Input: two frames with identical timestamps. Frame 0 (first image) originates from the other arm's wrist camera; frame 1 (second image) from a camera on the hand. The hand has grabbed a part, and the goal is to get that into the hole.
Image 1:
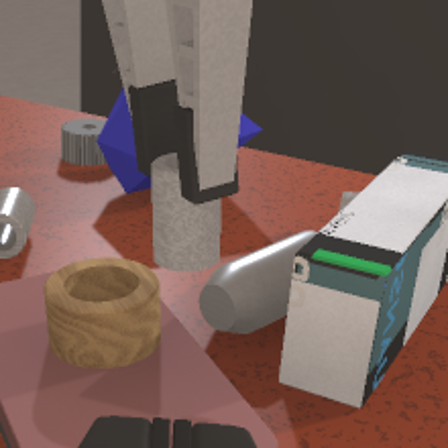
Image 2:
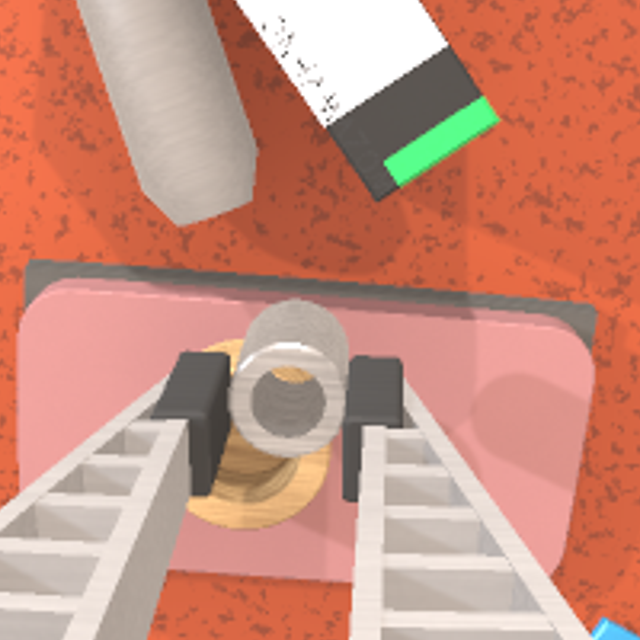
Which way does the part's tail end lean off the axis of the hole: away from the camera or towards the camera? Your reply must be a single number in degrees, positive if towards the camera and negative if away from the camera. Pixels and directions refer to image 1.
-2.3
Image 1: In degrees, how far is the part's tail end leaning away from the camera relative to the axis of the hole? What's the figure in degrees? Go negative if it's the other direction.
2.3
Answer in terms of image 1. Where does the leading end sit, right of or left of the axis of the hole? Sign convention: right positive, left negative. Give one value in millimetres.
19
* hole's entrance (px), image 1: (101, 283)
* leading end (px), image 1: (186, 257)
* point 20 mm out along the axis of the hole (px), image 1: (95, 201)
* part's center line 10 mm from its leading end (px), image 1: (186, 215)
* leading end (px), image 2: (295, 351)
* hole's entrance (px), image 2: (242, 452)
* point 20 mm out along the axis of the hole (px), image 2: (235, 510)
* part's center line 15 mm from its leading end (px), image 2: (290, 384)
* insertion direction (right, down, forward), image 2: [-0.06, -0.36, 0.93]
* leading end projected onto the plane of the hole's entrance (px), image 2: (296, 339)
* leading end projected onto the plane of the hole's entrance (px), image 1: (187, 279)
